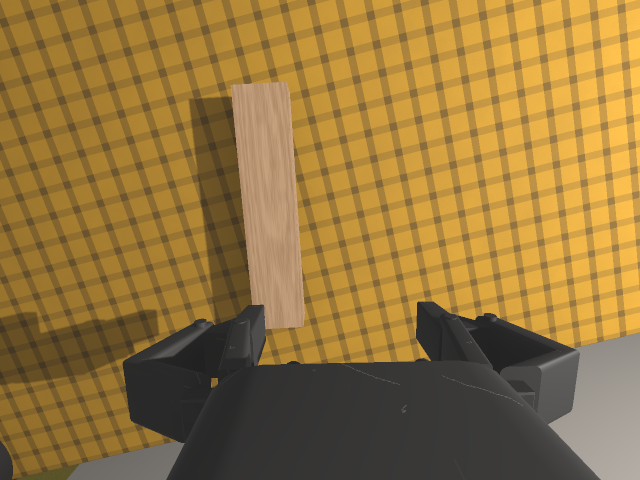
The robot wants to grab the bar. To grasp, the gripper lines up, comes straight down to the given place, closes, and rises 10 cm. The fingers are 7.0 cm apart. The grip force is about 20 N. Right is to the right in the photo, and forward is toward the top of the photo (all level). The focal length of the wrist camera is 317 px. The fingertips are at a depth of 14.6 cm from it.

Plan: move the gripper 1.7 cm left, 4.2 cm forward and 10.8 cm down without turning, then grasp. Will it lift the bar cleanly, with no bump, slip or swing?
No.
